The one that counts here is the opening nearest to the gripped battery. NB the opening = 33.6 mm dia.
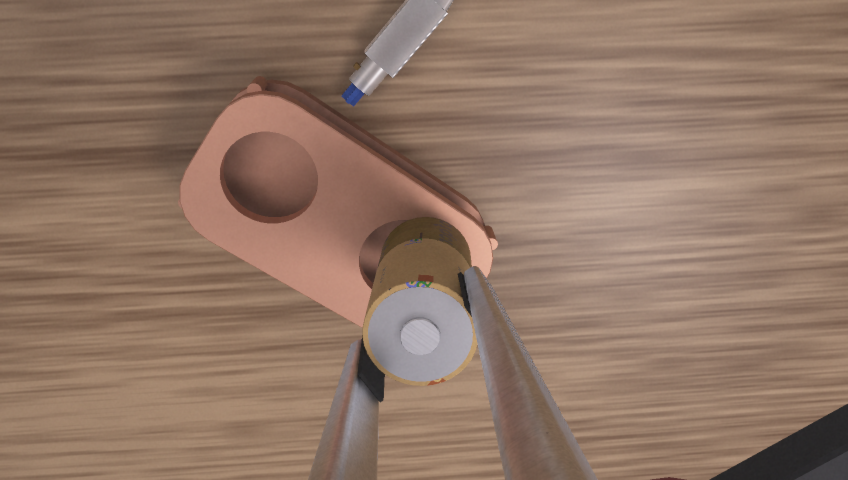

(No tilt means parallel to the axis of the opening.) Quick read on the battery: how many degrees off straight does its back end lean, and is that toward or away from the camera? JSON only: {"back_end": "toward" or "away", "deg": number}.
{"back_end": "toward", "deg": 6}
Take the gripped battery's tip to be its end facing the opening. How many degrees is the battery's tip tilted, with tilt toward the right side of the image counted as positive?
4°
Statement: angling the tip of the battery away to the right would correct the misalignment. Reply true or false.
false
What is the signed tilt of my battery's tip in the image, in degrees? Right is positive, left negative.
4°
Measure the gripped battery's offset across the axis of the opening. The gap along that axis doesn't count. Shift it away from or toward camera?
Away
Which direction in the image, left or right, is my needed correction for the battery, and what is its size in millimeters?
Left, 8.0 mm
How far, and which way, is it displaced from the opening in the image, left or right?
8.0 mm right
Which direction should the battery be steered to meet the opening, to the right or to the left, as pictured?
It should be steered to the left.
